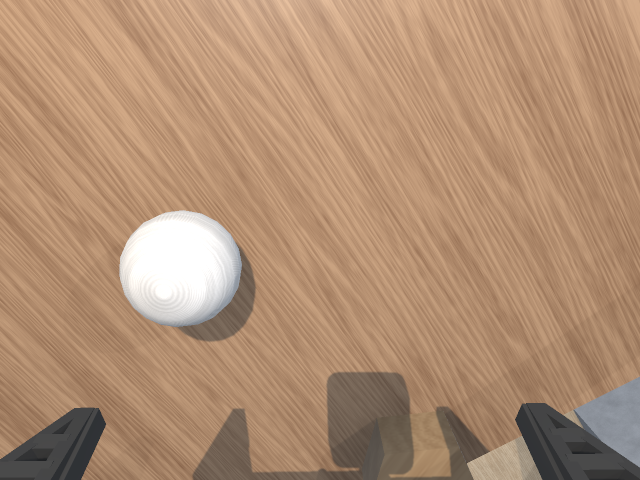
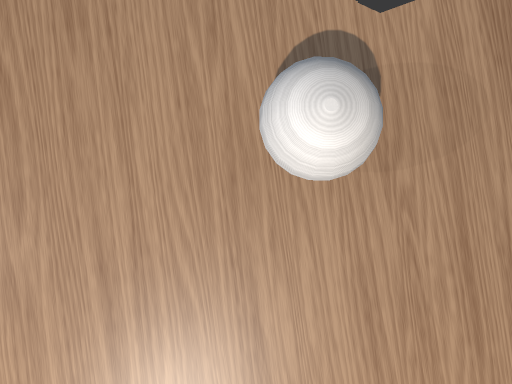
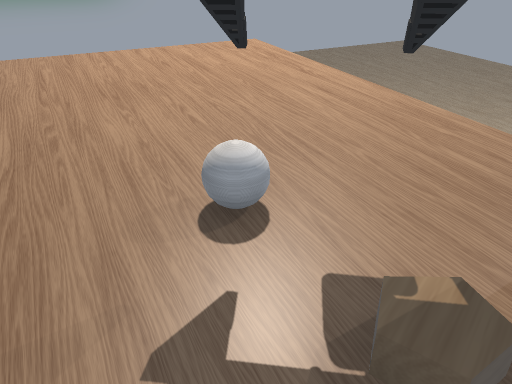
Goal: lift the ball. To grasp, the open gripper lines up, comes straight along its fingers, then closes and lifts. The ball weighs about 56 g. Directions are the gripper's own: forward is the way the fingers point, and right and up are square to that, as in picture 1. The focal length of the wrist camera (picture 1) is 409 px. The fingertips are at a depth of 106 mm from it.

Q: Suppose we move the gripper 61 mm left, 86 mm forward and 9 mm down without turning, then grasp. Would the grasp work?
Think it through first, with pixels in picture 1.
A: Open fingertips: (53, 252) and (295, 251)
Their height above the table: 44 mm
Way in: clear.
The fingers overlap it by 12 mm from their tips.
They meet a corner or a slope.
That's too steep for friction to hold.
Answer: No.

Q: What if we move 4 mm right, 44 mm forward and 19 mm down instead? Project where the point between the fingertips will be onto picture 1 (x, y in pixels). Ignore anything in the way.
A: (323, 338)

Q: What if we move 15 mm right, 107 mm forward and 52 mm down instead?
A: (340, 296)
